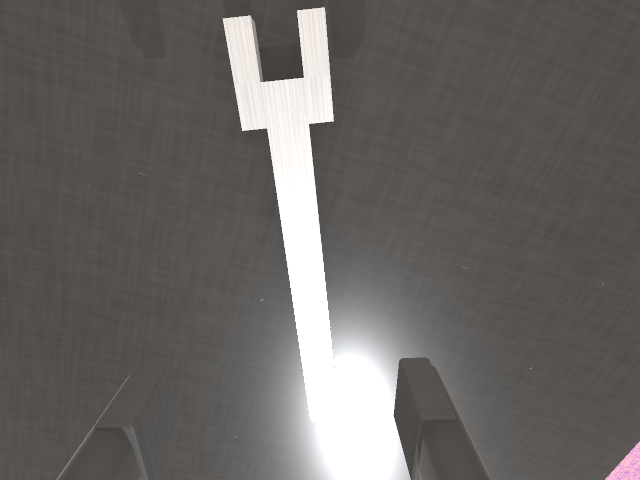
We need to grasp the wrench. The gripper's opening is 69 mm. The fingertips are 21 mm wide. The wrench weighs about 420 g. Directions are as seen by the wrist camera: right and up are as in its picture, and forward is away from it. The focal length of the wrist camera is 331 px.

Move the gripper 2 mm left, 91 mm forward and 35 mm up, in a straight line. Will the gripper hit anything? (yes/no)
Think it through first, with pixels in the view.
Path of the gripper's tip: (286, 390) to (298, 260)
Height above the table: 88 mm to -9 mm
After 88 mm, a finger hits the table at (372, 283).
Answer: yes

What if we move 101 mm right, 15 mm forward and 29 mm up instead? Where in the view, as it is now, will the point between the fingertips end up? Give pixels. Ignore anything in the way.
(574, 289)

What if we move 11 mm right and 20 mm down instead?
(321, 453)

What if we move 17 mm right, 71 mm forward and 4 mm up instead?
(331, 321)

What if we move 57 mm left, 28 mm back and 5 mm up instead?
(21, 426)

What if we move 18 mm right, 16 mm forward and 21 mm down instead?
(339, 429)

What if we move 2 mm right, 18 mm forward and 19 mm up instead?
(297, 316)

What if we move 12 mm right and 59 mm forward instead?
(323, 336)

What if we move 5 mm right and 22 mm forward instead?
(303, 364)
